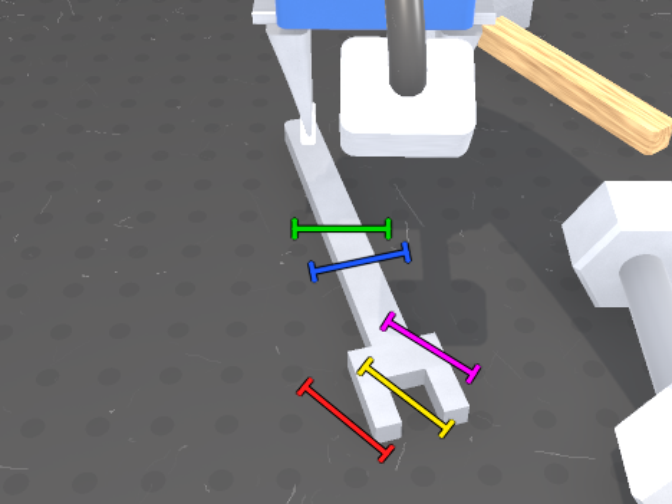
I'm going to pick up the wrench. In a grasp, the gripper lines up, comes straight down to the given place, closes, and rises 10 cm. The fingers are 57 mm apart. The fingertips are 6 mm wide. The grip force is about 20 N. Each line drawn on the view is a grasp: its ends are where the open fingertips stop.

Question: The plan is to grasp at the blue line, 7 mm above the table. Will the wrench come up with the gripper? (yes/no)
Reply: yes
